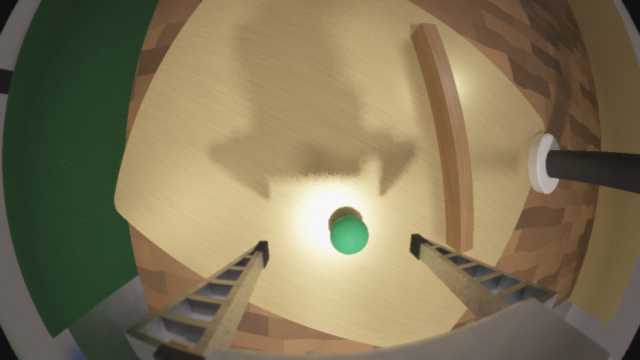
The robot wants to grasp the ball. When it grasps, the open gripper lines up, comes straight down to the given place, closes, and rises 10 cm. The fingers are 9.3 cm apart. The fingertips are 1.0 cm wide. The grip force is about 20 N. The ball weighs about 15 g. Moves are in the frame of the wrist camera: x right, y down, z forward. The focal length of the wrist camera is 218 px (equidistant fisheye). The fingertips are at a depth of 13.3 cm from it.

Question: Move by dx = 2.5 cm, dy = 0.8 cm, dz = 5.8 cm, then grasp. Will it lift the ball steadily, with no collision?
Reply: Yes.

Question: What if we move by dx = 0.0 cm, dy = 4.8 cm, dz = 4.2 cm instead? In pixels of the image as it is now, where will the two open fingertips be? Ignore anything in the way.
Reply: (282, 285) and (387, 280)

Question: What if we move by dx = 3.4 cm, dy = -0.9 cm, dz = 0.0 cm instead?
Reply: (322, 237) and (452, 226)

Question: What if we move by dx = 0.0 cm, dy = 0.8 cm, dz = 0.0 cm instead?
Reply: (269, 261) and (408, 254)

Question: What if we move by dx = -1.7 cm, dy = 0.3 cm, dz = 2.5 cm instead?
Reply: (255, 242) and (377, 239)
